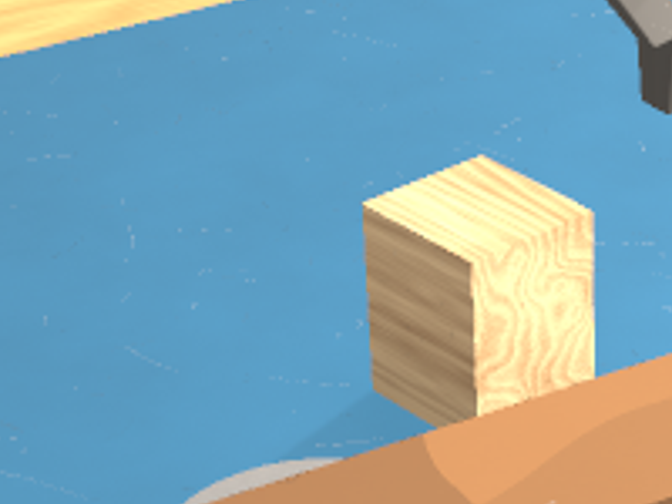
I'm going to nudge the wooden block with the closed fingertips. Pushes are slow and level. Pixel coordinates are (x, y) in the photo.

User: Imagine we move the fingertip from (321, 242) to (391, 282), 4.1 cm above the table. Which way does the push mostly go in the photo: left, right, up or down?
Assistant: right

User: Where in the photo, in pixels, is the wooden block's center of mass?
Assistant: (480, 302)

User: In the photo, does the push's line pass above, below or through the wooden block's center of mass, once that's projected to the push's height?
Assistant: Below it

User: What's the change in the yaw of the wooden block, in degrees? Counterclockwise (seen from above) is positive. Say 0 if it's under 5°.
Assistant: 30
